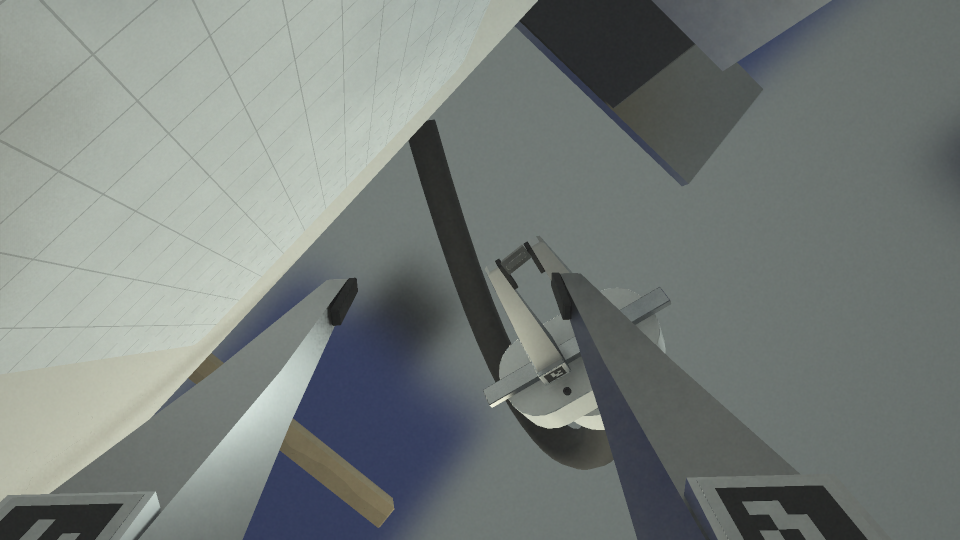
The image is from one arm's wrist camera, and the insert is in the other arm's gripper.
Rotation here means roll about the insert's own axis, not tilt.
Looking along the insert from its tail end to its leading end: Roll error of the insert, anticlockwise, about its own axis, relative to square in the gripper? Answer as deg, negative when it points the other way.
-7
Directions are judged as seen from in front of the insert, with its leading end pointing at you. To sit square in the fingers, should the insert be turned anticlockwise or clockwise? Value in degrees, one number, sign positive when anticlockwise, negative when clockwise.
-7
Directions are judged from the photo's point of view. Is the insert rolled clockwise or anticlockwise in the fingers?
anticlockwise
